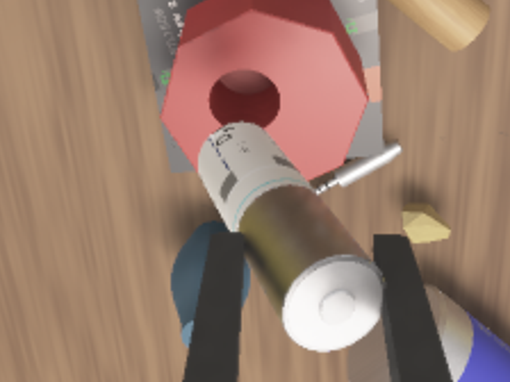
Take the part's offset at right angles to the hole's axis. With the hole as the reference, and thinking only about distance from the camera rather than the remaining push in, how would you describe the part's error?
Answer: Closer to the camera than the target

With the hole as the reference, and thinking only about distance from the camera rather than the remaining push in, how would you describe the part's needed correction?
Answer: Further from the camera

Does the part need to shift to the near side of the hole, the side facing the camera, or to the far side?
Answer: far

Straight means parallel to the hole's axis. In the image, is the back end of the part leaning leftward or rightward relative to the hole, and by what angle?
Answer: Rightward, 17°

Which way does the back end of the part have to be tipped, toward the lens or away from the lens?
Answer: Away from the lens
